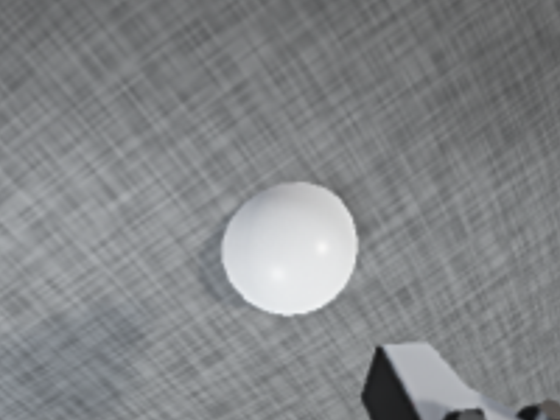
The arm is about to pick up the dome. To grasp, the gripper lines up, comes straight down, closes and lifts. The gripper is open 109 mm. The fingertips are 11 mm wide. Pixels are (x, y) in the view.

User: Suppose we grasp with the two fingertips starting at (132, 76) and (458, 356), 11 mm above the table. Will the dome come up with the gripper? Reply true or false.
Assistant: false
